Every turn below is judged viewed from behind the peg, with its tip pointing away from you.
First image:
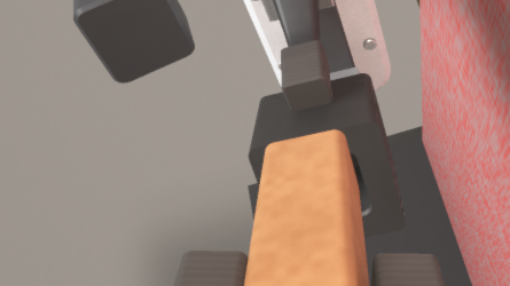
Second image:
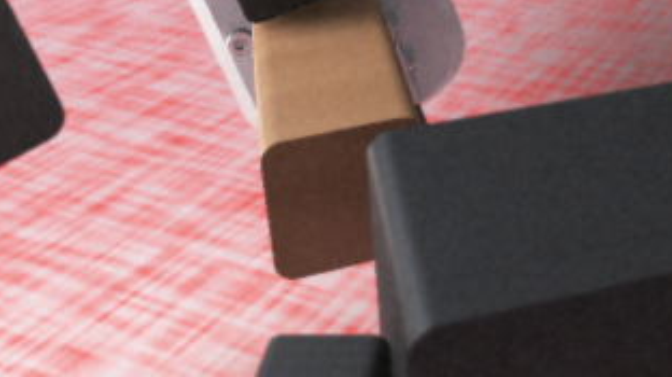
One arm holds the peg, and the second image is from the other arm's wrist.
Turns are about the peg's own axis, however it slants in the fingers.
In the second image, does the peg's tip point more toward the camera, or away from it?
toward
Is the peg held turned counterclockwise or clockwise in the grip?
counterclockwise
